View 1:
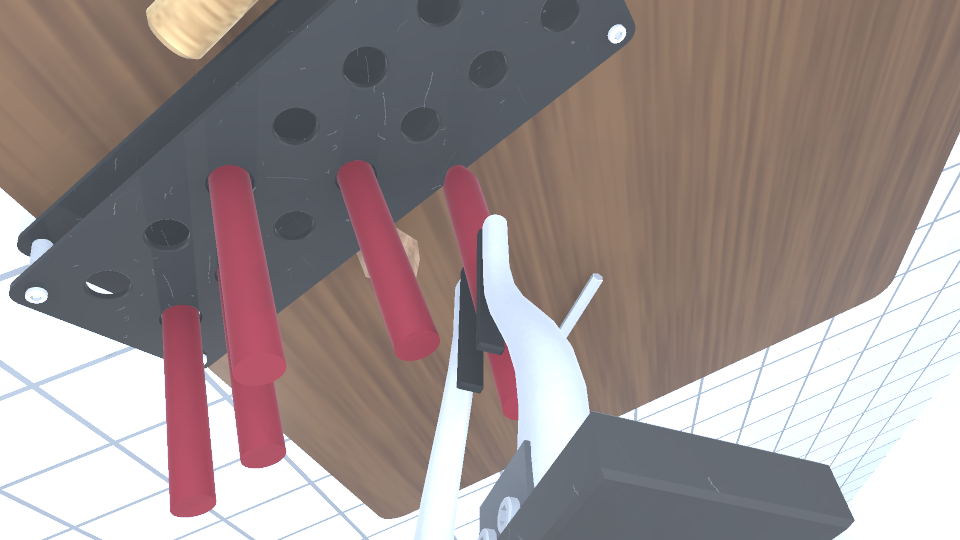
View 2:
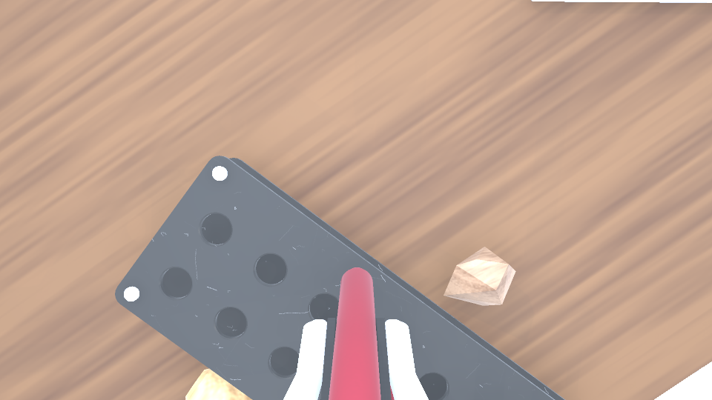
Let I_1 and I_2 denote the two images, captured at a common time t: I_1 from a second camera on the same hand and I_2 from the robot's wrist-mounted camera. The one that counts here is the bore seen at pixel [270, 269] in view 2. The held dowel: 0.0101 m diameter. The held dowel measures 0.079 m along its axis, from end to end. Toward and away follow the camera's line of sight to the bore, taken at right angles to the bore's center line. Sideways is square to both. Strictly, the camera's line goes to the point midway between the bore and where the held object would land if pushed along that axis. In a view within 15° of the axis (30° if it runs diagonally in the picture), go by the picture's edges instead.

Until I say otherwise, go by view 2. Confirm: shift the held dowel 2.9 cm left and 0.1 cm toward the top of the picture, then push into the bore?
No. Swing the held dowel's tail end 9° toward the top of the picture, pivoting on its tip. Then make that move, and guide it straight in.
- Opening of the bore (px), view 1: (489, 70)
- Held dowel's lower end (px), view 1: (457, 174)
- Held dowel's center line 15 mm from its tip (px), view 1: (467, 206)
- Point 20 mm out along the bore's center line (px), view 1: (518, 112)
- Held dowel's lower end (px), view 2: (357, 276)
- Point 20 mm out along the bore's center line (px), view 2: (258, 283)
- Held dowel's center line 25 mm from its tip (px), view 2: (356, 308)
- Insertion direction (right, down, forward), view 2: [0.00, -0.05, 1.00]
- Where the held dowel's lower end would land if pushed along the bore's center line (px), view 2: (356, 272)
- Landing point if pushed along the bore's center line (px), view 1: (451, 162)
